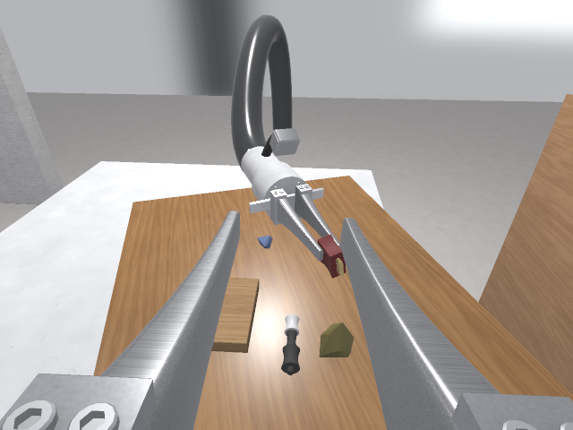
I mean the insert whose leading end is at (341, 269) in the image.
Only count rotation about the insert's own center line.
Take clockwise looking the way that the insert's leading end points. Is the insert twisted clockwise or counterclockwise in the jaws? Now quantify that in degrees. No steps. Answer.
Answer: 10.7° clockwise
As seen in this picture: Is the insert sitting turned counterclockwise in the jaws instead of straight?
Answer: Yes
